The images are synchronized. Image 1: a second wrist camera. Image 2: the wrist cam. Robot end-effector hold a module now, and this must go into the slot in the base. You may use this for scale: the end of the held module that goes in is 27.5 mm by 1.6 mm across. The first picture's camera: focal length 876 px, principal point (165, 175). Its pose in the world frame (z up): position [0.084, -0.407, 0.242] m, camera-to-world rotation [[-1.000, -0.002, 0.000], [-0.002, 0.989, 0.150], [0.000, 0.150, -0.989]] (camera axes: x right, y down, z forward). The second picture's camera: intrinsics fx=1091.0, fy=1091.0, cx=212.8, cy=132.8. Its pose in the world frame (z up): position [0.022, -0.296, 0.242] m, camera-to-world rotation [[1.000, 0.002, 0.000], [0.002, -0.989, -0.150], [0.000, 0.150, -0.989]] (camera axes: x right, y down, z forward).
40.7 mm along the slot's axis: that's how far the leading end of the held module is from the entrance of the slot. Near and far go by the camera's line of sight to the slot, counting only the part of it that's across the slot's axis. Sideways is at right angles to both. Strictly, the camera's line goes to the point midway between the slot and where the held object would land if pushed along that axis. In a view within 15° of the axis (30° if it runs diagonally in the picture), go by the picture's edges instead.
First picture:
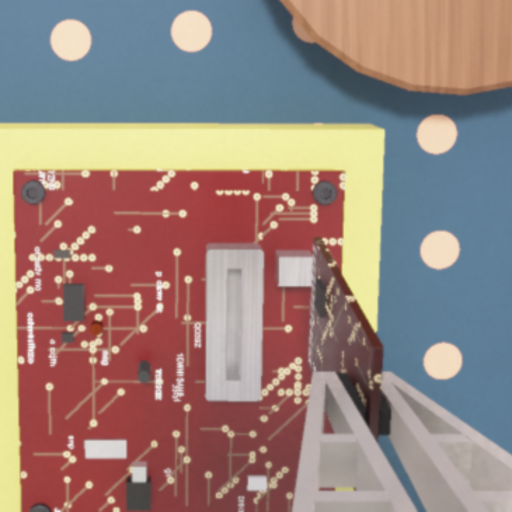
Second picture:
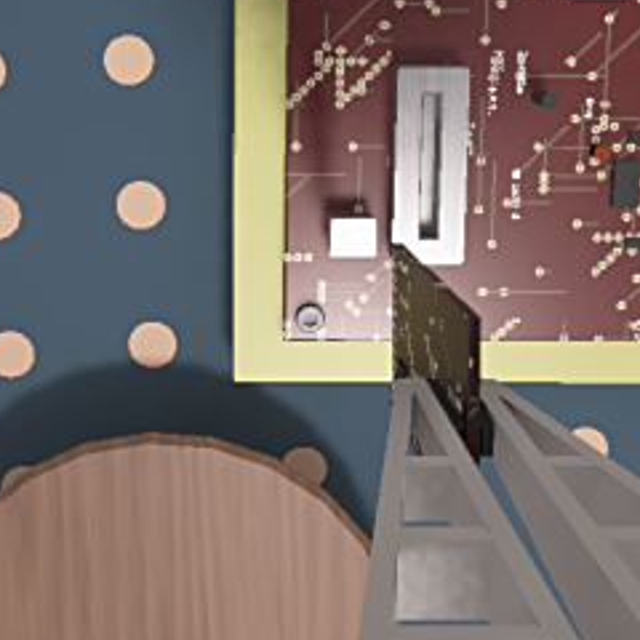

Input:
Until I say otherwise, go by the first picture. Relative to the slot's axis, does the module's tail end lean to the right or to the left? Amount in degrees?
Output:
left, 2°

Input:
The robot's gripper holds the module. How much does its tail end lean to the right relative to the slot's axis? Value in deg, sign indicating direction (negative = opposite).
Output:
-2
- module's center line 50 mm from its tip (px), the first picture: (368, 423)
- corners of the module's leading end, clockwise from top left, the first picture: (313, 236), (321, 236), (315, 362), (308, 362)

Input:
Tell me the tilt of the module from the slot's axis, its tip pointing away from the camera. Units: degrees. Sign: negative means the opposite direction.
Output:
-4
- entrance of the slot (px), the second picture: (430, 167)

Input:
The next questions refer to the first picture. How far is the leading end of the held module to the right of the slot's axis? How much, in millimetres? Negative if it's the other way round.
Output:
19.2
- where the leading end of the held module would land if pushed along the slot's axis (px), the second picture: (363, 259)
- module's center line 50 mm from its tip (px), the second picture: (467, 424)

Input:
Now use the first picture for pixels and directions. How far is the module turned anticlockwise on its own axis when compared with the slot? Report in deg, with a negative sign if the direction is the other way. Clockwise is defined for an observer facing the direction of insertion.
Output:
0
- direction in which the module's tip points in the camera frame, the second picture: [0.00, -0.07, 1.00]

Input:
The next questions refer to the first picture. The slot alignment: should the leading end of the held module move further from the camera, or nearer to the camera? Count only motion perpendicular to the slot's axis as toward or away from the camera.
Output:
further
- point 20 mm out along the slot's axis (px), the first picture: (241, 353)
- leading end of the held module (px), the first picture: (314, 300)
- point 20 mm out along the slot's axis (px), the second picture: (452, 187)
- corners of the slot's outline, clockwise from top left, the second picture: (424, 94), (442, 94), (437, 238), (419, 238)
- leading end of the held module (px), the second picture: (396, 324)
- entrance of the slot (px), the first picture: (234, 326)
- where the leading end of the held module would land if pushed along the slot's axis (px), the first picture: (287, 253)
